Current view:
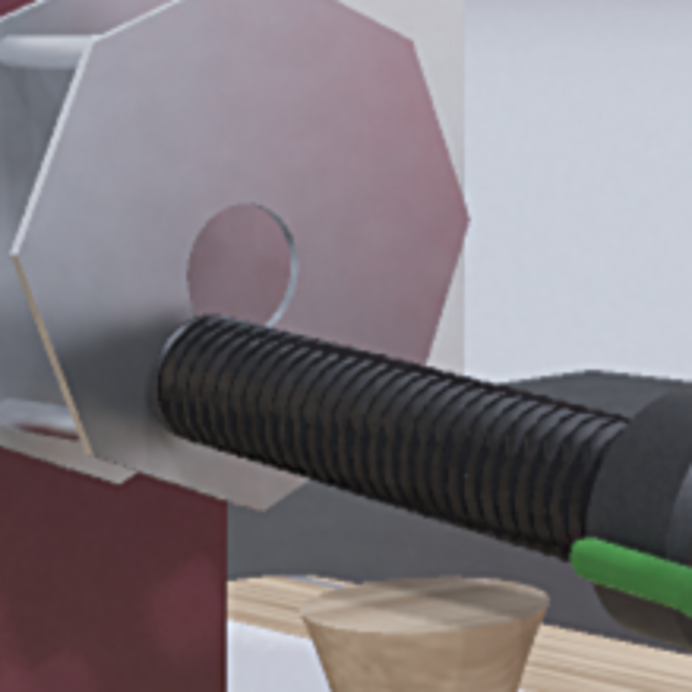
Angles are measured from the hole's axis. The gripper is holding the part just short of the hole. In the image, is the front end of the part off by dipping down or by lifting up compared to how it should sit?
up
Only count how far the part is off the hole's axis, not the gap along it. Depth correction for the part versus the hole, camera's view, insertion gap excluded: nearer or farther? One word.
farther
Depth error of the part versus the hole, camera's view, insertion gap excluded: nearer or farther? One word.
nearer
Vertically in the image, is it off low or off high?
Low
